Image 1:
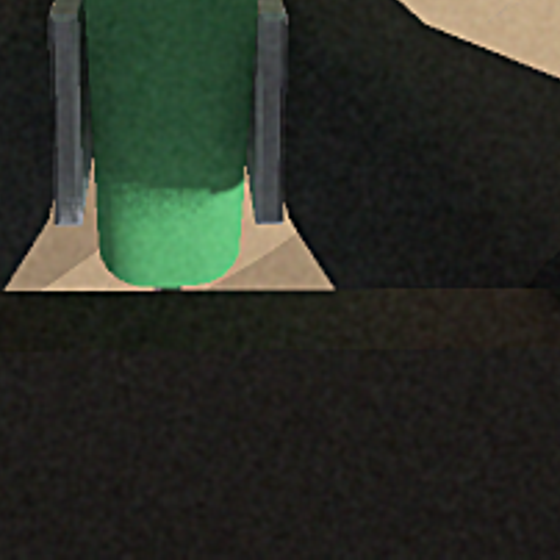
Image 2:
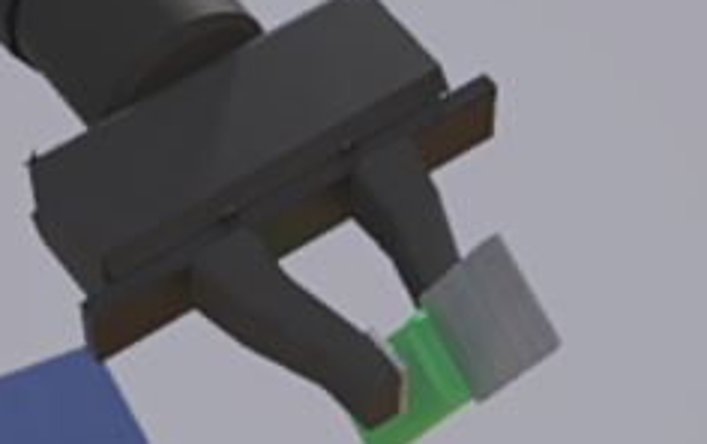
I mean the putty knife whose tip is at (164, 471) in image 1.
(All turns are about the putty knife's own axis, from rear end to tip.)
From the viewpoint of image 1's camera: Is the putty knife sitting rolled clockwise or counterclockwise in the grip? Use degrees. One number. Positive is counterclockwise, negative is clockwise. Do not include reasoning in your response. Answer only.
3
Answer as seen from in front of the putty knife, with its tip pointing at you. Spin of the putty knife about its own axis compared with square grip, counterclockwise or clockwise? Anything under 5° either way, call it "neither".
neither
